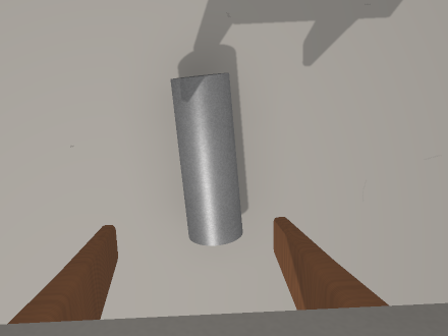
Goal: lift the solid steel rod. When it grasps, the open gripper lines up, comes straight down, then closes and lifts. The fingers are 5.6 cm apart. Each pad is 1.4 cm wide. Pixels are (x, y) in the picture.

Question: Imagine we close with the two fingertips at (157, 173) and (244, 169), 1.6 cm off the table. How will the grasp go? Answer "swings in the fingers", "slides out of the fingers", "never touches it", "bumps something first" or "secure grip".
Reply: secure grip
